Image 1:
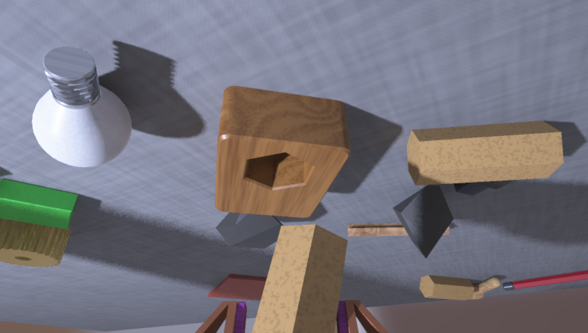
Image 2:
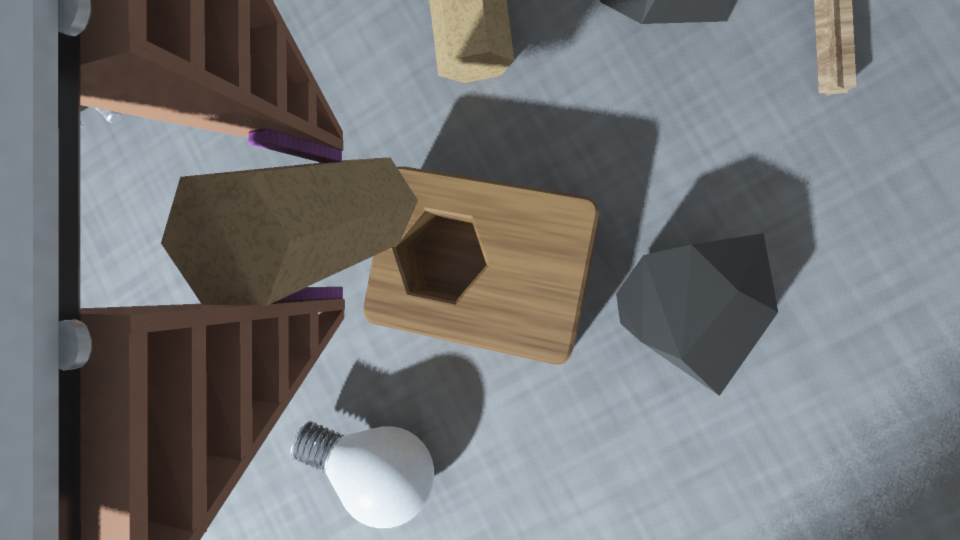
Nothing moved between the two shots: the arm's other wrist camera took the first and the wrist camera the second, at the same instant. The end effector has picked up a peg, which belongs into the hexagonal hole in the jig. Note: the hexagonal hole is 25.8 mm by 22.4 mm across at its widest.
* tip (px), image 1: (312, 240)
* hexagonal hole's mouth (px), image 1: (278, 173)
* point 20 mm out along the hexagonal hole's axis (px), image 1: (277, 225)
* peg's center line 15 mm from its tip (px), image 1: (302, 291)
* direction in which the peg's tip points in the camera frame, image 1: [0.22, -0.79, 0.57]
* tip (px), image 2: (371, 202)
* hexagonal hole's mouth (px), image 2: (439, 255)
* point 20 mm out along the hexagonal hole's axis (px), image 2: (416, 252)
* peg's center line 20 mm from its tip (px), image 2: (326, 214)
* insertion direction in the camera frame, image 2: [0.20, 0.01, 0.98]
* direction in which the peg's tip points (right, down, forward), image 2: [0.26, -0.22, 0.94]
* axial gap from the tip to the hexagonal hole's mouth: 28.0 mm
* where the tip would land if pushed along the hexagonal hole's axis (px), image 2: (410, 215)
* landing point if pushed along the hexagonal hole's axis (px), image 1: (309, 161)

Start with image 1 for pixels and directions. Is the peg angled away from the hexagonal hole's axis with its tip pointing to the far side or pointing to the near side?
far side

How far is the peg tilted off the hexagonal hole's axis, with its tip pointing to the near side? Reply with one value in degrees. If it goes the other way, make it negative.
-4.5

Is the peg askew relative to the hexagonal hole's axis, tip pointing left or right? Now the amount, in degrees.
13.5 deg right

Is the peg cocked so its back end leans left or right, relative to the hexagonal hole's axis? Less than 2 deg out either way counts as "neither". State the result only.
left

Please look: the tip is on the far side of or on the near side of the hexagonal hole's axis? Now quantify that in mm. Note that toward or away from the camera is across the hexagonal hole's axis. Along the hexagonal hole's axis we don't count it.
7.8 mm to the near side

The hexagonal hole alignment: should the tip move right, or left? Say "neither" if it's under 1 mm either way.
left

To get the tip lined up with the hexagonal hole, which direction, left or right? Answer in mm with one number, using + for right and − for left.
-11.1

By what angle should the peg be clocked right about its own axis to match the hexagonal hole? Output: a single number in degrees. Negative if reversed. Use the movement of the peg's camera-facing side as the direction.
+11.7

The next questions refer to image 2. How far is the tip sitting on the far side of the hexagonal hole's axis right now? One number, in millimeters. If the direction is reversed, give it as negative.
+10.4
